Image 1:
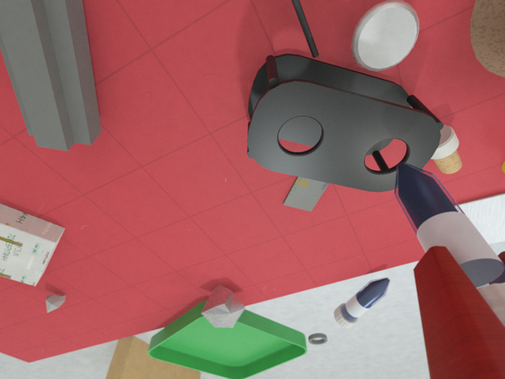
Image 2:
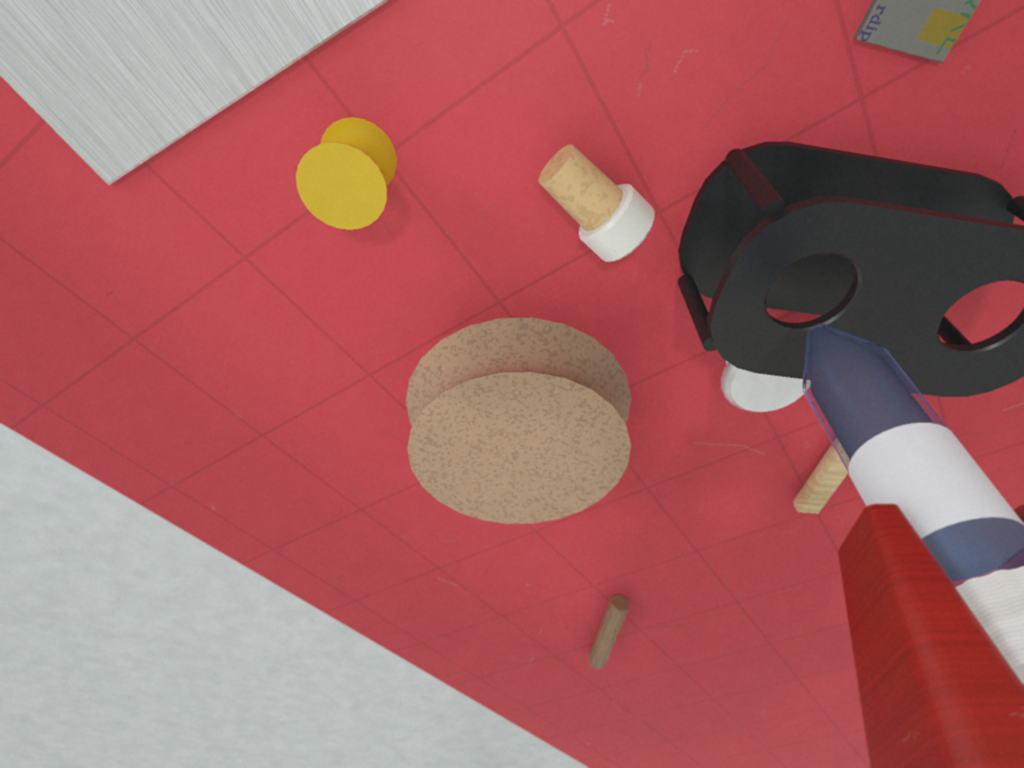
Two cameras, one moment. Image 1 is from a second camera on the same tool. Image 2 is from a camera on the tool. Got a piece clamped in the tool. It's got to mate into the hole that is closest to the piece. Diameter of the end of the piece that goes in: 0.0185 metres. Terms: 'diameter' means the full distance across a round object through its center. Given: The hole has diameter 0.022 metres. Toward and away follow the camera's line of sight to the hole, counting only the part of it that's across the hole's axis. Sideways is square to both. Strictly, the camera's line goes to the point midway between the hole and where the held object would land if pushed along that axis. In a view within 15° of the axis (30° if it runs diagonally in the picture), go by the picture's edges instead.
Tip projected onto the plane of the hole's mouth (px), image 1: (393, 152)
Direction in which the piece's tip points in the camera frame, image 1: [0.00, -0.65, 0.76]
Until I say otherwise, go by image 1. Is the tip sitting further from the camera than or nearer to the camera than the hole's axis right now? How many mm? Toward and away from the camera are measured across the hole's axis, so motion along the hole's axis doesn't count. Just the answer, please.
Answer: 0.7 mm nearer
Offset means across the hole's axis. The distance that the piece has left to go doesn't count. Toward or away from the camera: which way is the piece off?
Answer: Toward the camera
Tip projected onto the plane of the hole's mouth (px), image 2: (799, 304)
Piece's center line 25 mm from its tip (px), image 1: (424, 200)
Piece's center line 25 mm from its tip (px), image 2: (863, 401)
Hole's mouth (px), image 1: (386, 157)
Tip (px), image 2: (817, 331)
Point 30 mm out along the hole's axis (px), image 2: (866, 370)
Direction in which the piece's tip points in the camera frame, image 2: [0.00, -0.65, 0.76]
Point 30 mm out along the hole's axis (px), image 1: (409, 195)
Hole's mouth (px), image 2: (812, 294)
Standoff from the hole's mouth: 11.5 mm
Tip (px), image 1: (401, 165)
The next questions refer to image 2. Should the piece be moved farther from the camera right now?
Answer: No
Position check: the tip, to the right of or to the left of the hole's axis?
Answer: Left
